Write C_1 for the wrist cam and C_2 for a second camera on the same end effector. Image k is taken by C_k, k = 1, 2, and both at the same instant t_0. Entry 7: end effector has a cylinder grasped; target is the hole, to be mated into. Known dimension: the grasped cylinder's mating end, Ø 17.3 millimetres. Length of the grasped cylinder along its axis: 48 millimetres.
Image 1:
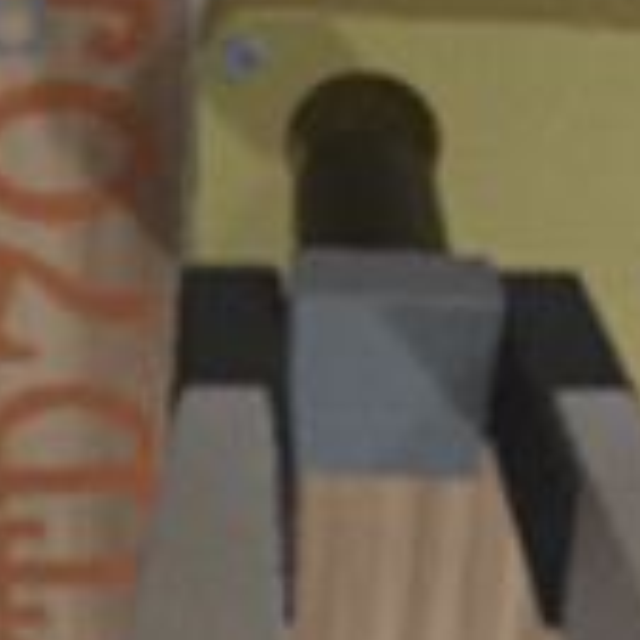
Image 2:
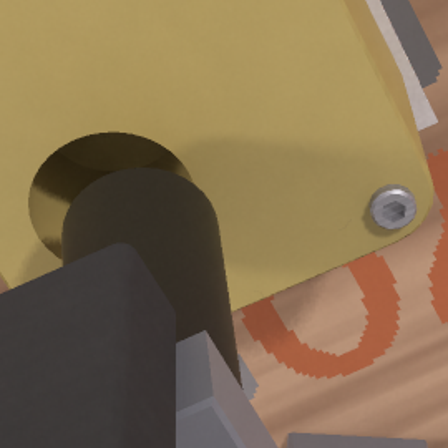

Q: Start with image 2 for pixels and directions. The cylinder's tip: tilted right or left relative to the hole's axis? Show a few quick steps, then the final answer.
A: Tip at (139, 225)
10 mm back along its center line: (143, 275)
If it were straight, that would be at (140, 276)
The difference has a component of 3.0 px right
At about 9.43 px/mm, that's 3.0 / 9.43 = 0.3 mm
Its rear end leans asin(0.3 / 10) = 2° that way, so its tip points left
Answer: Left
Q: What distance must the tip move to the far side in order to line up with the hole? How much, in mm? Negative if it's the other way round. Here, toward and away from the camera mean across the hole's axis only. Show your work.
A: Image 2: tip at (139, 225), hole at (112, 204)
Image 1: tip at (364, 191), hole at (362, 145)
Let g be the gap along the axis, d the offset away from image 2's camera, and s the offset to the right in image 2
s ≈ 3.0 mm
In image 2 it looks 2.2 mm out along the axis: 0.53 g + 0.85 d - 0.01 s = 2.2
In image 1 it looks 5.4 mm out along the axis: 0.34 g - 0.61 d + 0.71 s = 5.4
Solving: g = 6.8 mm, d = -1.6 mm
Answer: +1.6
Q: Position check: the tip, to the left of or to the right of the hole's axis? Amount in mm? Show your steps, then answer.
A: Tip at (139, 225), hole at (112, 204)
Gap along the axis ≈ 6.7 mm
Pushed straight in, it lands at (139, 193)
Its miss has a component of 26.5 px right
Scale that way ≈ 8.78 px/mm
Offset = 26.5 / 8.78 = 3.0 mm
Answer: Right, 3.0 mm
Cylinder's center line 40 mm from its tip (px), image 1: (384, 350)
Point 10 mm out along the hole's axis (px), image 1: (368, 174)
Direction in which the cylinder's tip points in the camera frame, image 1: [0.04, -0.45, 0.89]
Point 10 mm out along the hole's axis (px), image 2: (112, 253)
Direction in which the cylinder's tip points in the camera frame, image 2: [-0.11, -0.50, 0.86]
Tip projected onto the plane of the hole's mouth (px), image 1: (360, 172)
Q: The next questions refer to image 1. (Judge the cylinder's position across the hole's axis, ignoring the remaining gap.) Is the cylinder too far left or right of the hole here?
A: left
